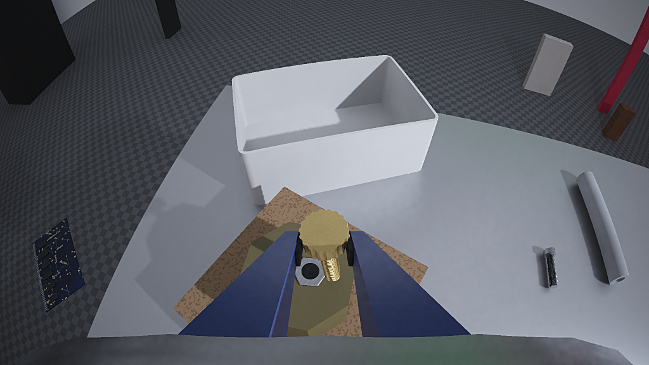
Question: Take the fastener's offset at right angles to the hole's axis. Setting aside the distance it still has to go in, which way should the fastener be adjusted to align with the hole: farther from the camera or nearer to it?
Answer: Farther
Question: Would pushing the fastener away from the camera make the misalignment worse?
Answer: No
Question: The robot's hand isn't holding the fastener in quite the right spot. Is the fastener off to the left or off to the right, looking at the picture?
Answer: It's off to the right.
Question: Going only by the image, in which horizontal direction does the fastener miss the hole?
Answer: Rightward
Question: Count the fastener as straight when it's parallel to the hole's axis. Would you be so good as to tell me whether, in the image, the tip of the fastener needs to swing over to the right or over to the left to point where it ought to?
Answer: It needs to swing 6° over to the left.
